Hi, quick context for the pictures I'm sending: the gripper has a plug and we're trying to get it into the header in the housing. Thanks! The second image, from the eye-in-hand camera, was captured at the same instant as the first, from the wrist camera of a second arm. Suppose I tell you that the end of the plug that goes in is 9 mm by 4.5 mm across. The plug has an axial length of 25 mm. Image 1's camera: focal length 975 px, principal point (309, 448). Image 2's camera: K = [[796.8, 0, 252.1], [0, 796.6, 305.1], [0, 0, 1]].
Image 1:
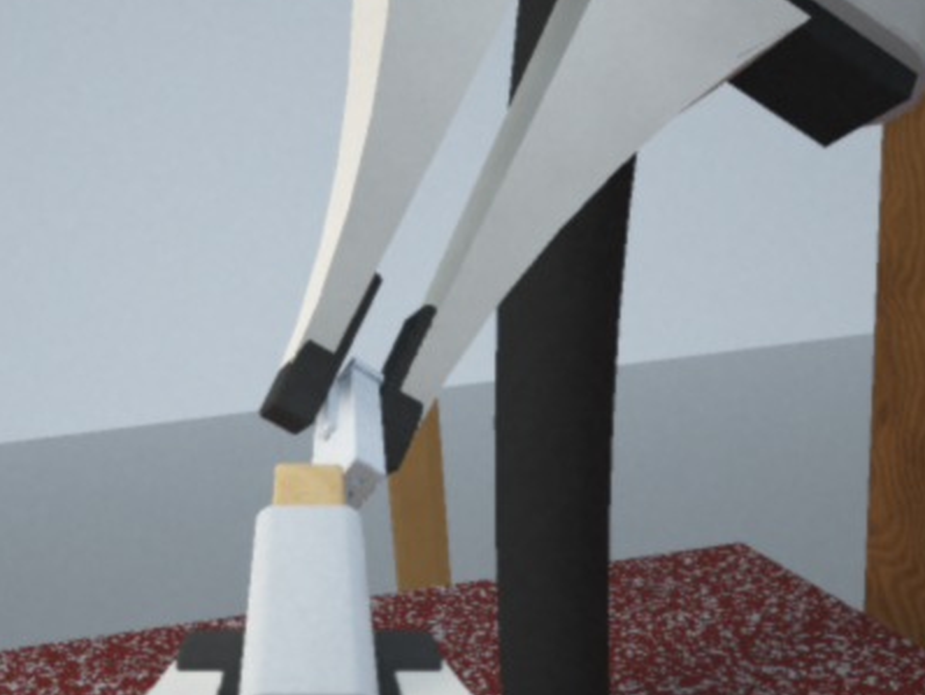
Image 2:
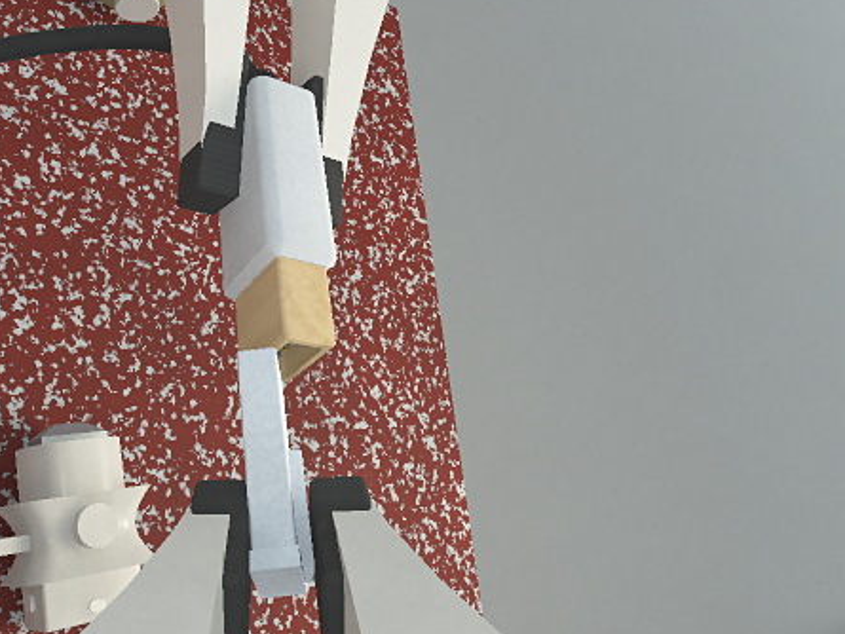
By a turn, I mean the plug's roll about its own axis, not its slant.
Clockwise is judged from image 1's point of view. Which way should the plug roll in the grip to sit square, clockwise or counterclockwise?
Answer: Counterclockwise
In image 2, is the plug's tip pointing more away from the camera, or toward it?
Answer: Away
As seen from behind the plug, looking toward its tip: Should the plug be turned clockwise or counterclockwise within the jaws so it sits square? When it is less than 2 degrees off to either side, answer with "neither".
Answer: Clockwise
